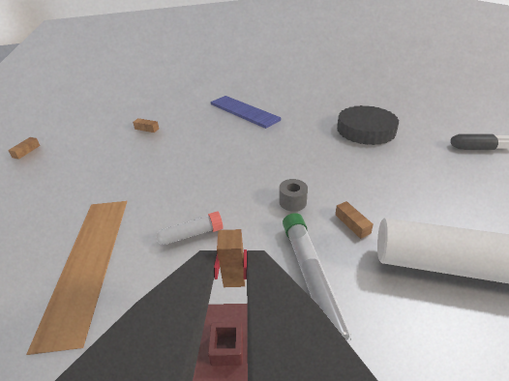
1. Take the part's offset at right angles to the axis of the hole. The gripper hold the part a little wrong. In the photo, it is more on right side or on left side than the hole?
Right side

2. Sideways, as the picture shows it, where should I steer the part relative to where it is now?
Further left

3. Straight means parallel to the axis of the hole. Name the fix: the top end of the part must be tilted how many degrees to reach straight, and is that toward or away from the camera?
3.7 degrees away from the camera

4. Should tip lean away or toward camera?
toward

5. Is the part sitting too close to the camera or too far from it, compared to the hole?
Too far

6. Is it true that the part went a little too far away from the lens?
Yes
